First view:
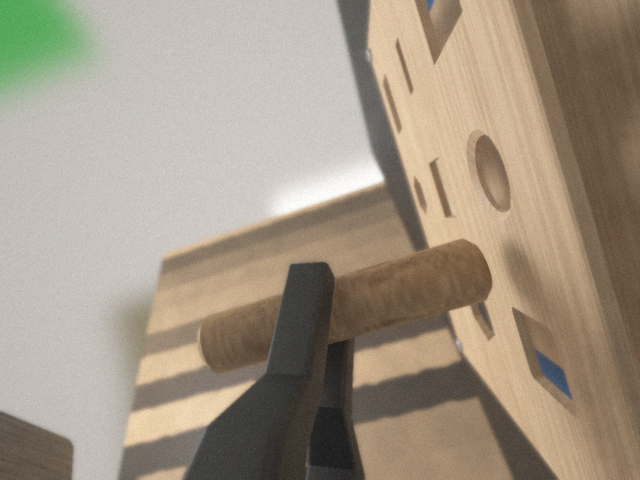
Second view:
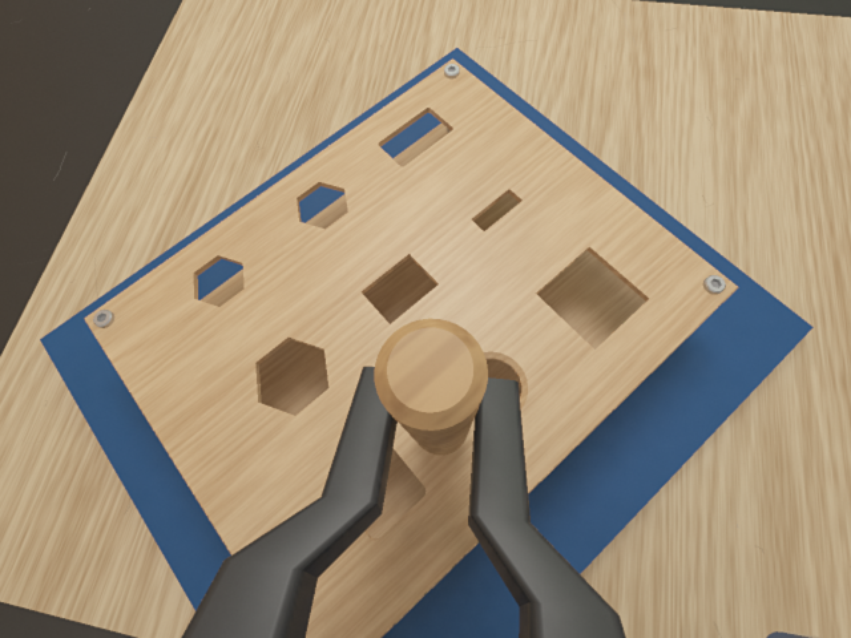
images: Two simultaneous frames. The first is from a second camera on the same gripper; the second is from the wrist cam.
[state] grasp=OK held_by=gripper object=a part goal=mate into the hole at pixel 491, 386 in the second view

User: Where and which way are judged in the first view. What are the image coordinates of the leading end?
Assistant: (481, 266)
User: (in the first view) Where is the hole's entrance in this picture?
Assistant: (486, 176)
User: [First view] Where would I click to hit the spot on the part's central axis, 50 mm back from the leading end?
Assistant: (277, 325)
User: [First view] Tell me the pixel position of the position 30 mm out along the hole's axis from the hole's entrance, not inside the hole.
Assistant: (356, 218)
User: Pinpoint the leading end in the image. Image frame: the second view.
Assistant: (440, 426)
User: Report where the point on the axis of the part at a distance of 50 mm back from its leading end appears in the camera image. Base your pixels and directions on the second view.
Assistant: (434, 394)
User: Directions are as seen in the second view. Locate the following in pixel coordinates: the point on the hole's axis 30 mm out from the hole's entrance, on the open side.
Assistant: (503, 361)
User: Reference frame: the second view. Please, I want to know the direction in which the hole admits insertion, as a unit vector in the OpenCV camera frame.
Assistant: [0.05, 0.33, 0.94]
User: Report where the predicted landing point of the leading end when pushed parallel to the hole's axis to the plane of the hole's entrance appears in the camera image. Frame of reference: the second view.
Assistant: (441, 429)
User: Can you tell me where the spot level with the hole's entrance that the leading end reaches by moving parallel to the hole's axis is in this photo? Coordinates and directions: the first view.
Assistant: (510, 258)
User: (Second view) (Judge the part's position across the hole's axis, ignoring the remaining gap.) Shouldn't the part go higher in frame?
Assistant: Yes
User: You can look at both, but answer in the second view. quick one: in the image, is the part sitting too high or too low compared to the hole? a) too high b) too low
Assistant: b
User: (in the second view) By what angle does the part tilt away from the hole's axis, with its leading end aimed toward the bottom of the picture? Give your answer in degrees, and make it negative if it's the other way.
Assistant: 0
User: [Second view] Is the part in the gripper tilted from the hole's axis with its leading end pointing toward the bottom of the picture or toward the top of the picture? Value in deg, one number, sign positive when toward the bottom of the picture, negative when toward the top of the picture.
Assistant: 0
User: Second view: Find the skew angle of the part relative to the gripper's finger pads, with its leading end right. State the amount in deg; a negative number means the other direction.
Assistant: 0
